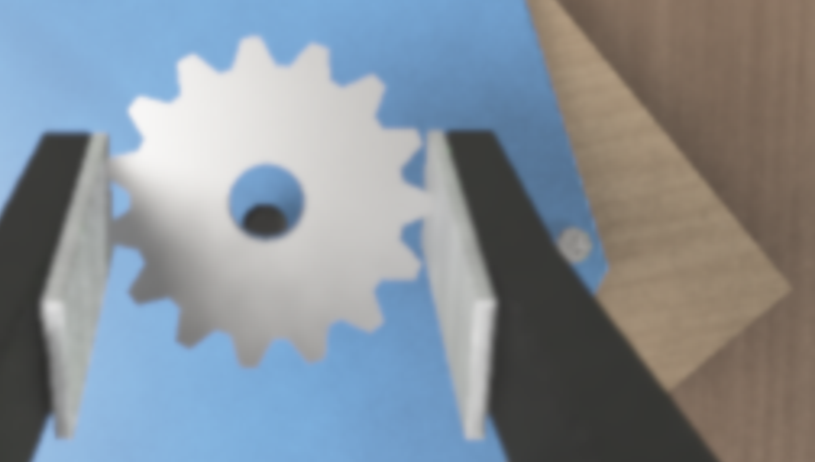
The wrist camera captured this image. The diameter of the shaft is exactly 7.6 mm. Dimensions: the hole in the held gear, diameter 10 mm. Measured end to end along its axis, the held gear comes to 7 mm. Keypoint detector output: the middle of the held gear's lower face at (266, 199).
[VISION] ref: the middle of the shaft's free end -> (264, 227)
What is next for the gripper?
Swing the held gear's back end 3° toward the top of the picture, pivoting on its leading end. Move the held gear 4 mm toward the bottom of the picture. Then slide it straight on.
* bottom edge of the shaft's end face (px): (264, 243)
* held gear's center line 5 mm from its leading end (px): (266, 201)
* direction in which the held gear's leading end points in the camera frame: [0.01, 0.03, 1.00]
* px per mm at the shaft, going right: 6.4

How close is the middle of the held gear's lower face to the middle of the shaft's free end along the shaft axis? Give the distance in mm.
Can't tell exactly from nearly end-on: about 12 to 33 mm. A look from the side would help.
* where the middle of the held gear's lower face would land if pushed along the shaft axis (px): (264, 200)
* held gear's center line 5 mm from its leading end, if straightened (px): (267, 199)
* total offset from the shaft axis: 4 mm
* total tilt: 3°
